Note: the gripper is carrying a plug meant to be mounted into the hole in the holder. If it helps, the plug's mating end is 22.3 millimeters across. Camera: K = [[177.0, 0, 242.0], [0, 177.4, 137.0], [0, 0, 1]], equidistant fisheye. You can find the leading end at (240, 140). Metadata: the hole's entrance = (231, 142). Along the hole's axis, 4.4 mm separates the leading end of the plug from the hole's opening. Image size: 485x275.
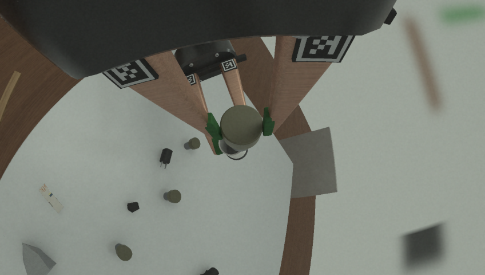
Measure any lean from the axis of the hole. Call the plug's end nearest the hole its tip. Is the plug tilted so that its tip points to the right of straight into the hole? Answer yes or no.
no

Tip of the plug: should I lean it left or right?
Right.

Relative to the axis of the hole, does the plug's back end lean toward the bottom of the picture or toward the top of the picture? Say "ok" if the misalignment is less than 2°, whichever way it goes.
up

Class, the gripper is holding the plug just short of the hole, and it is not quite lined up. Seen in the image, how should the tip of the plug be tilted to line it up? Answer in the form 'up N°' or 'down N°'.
up 7°

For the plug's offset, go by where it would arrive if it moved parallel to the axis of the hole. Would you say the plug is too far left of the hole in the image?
No
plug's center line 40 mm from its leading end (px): (241, 125)
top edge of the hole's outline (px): (231, 131)
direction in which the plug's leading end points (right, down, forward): [-0.04, 0.30, 0.95]
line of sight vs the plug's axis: 17°
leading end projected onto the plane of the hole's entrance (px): (240, 141)
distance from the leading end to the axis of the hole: 9.2 mm
